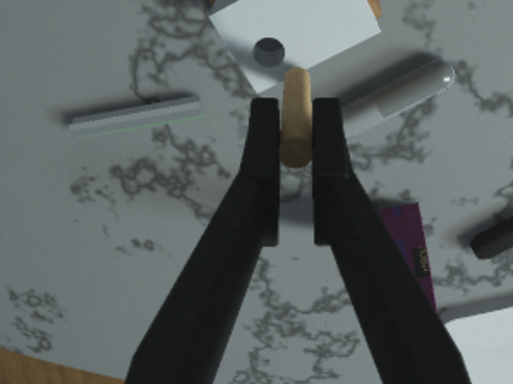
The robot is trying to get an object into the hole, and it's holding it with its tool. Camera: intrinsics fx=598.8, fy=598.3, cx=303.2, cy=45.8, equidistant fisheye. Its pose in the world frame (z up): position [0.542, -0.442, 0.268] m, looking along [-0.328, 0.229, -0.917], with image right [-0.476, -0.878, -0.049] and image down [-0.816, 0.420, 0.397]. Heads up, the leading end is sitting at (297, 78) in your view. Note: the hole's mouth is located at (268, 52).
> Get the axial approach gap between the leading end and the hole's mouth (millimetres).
1.7
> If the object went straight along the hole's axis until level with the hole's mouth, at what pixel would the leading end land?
(297, 76)
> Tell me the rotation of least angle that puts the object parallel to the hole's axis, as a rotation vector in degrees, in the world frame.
[-3, -6, 0]
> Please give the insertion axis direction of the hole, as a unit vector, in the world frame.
[0.00, 0.07, -1.00]
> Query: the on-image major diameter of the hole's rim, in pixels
33
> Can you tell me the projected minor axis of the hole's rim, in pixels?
30
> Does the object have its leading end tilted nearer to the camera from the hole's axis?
no
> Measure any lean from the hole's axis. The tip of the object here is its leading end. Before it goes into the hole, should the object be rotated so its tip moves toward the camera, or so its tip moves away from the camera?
It should be rotated so its tip moves toward the camera.
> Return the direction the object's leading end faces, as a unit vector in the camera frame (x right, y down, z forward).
[0.00, -0.26, 0.97]
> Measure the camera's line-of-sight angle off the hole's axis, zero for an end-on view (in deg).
22
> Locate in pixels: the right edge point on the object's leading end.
(309, 79)
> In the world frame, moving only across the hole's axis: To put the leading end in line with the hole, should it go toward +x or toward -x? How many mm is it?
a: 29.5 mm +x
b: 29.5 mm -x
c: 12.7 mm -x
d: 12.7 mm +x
d
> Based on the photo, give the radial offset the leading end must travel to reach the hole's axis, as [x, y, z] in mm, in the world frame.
[12.7, 4.1, 0.3]
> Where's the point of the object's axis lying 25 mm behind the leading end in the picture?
(296, 103)
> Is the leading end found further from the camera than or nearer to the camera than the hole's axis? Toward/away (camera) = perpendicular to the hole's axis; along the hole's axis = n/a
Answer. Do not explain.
further
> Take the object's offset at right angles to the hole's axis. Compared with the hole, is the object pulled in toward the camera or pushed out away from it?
Pushed out
